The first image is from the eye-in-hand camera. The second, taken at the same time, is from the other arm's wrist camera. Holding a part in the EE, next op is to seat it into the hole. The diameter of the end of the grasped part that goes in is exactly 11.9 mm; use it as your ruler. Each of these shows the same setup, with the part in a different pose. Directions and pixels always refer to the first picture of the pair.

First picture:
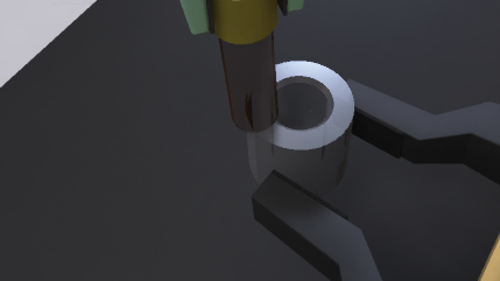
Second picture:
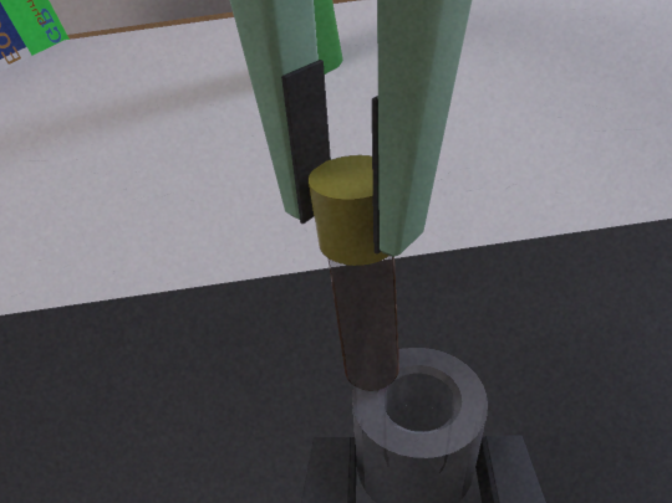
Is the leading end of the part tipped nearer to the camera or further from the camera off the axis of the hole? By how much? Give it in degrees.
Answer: 2° further
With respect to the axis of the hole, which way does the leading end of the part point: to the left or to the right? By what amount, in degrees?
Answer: 2° right
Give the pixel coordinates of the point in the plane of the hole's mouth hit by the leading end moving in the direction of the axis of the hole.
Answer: (255, 115)
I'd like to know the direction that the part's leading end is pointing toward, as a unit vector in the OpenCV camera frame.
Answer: [0.03, 0.72, 0.70]
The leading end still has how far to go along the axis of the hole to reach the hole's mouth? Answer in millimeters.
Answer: 0 mm

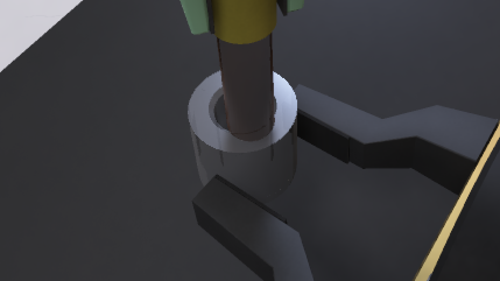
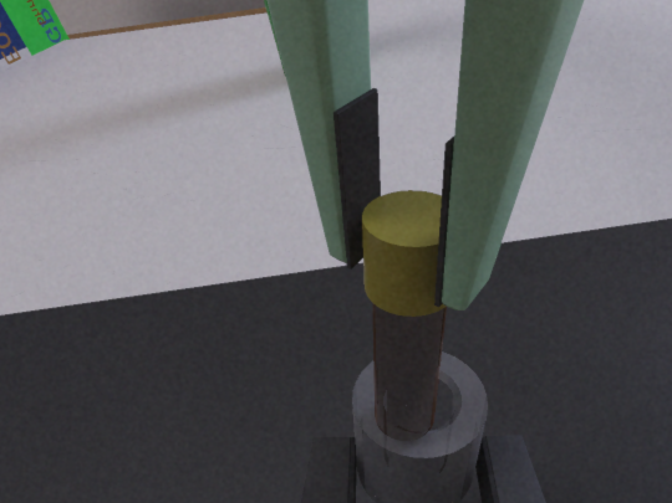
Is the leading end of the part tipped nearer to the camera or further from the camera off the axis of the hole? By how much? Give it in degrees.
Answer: 0°
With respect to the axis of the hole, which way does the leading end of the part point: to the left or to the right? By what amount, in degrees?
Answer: 0°
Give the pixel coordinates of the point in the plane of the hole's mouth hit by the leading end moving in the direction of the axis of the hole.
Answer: (251, 125)
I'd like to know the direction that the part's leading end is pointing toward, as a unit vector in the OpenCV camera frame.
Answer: [0.01, 0.76, 0.65]
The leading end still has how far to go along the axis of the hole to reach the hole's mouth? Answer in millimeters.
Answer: 1 mm

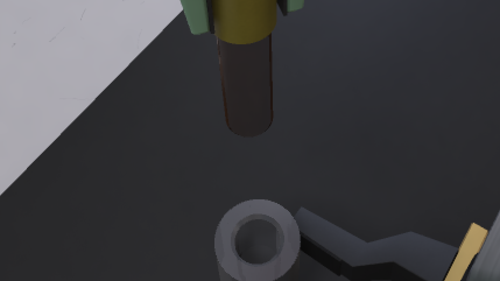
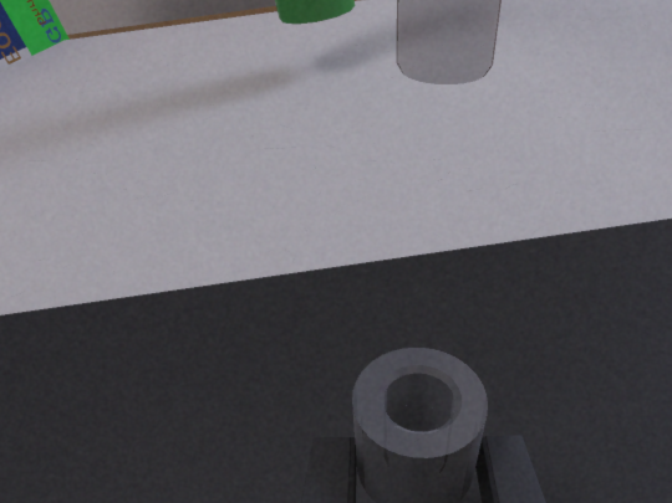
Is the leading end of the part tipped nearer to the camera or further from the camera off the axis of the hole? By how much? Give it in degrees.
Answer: 0°
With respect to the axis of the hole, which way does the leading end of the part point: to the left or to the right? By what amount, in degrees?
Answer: 0°
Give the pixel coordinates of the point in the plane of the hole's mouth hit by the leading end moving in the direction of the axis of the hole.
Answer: (257, 239)
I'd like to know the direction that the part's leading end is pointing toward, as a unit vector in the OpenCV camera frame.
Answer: [0.00, 0.74, 0.67]
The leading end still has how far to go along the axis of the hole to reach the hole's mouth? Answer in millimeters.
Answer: 67 mm

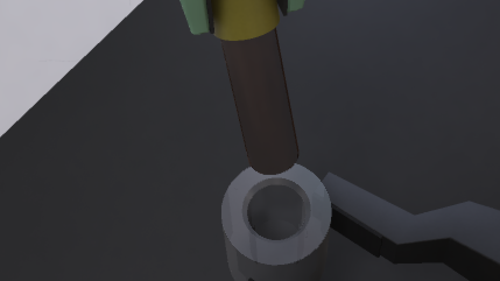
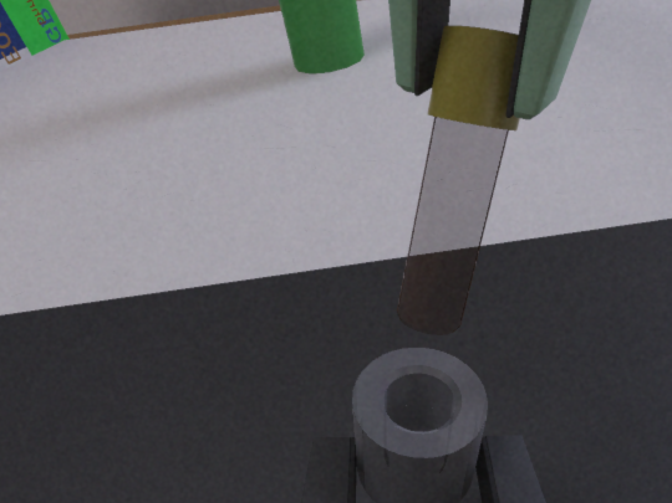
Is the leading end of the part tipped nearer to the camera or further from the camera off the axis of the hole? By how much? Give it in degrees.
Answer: 20° nearer
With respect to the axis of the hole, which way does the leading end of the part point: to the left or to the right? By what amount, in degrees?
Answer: 9° right
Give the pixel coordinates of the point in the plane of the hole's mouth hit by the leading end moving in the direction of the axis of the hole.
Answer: (275, 205)
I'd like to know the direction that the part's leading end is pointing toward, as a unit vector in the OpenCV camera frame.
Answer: [0.16, 0.91, 0.38]
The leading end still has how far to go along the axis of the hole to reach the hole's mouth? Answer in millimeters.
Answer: 22 mm
